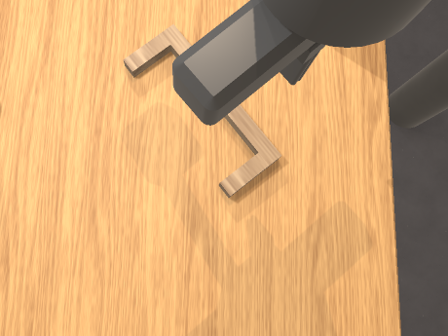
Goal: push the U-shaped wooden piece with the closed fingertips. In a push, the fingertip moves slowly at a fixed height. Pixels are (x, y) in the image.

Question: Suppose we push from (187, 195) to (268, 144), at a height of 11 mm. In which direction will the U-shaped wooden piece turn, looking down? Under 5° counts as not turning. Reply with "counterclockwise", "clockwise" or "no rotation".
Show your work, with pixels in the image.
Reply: In the image, it goes mostly right.
The center of mass is at (210, 101).
The push's line passes below the center of mass.
Pushing right, below the center of mass, turns it counterclockwise.
Answer: counterclockwise
